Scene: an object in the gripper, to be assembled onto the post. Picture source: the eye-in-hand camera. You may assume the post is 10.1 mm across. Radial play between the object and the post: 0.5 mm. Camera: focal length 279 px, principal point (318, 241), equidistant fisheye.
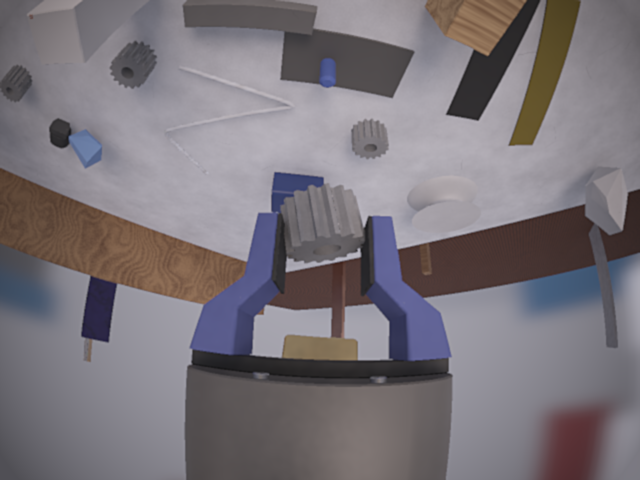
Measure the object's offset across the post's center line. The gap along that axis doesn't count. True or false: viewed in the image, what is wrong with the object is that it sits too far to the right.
False
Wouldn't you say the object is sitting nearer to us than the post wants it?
Yes
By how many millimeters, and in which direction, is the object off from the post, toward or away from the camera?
6.6 mm toward the camera
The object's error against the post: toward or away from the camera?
Toward
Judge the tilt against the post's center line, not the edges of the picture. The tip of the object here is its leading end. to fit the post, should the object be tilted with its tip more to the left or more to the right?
right
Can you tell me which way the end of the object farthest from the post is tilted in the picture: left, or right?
Right
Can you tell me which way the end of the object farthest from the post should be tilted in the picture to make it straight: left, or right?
Left
